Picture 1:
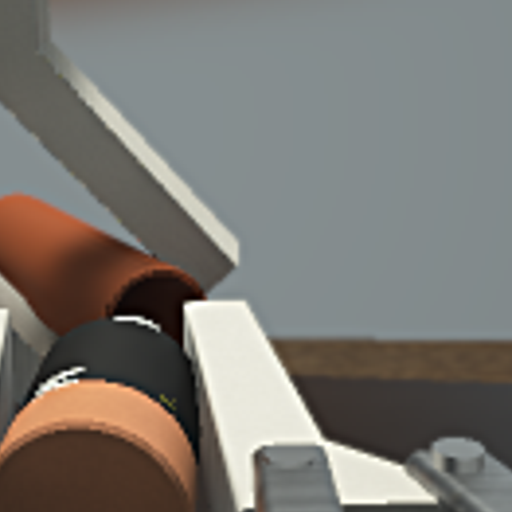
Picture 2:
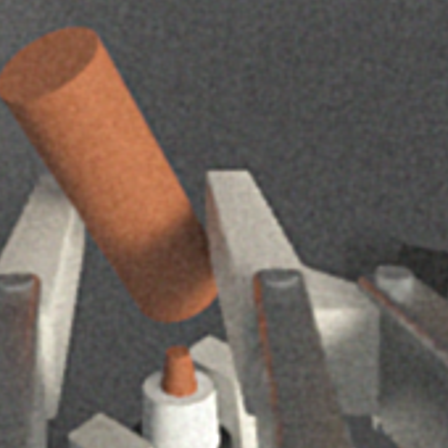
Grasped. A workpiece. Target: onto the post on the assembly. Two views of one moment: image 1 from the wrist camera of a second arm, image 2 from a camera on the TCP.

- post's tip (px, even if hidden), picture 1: (132, 347)
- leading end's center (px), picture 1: (156, 328)
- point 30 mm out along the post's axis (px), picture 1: (149, 285)
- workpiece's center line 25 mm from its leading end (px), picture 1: (86, 285)
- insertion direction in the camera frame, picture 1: [-0.13, 0.16, -0.98]
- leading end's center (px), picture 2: (179, 282)
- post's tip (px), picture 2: (178, 351)
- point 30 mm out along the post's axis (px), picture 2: (175, 206)
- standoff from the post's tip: 13.2 mm
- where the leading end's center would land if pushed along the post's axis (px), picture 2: (180, 344)
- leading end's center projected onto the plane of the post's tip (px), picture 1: (149, 358)

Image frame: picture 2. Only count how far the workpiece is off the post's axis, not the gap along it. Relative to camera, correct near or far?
Near

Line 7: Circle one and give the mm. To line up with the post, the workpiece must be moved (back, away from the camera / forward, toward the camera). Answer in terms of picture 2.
Forward, toward the camera, 2.8 mm

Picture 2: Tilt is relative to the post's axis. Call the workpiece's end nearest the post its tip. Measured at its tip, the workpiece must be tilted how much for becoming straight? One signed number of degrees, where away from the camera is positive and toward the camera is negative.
-25°

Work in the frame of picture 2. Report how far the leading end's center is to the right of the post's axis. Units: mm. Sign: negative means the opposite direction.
0.5

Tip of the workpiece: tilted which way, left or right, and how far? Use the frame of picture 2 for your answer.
21° to the right

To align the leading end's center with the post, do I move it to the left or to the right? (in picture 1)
left

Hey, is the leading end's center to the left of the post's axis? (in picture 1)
no
